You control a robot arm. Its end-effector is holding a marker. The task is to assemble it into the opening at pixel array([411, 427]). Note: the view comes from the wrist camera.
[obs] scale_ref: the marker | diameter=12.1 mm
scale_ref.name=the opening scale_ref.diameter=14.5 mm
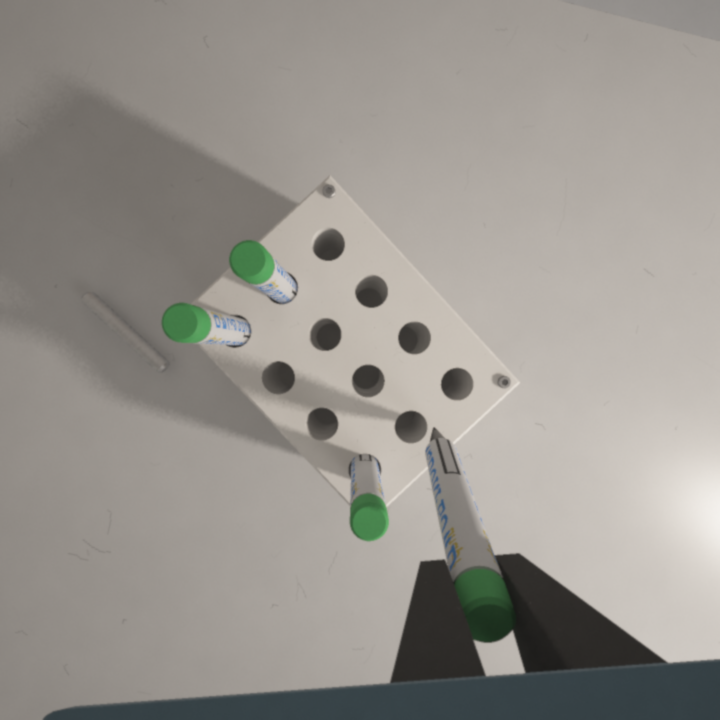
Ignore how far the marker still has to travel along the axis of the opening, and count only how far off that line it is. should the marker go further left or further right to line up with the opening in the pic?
further left

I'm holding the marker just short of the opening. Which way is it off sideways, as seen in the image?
Right.

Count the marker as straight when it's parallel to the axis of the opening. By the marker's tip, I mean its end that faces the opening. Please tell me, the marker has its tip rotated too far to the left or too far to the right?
Too far to the right.

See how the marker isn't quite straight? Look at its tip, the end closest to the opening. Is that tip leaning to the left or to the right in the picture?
Right

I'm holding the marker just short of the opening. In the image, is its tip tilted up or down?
Up

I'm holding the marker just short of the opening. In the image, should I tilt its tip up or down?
Down

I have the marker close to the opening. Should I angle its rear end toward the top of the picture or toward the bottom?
Top
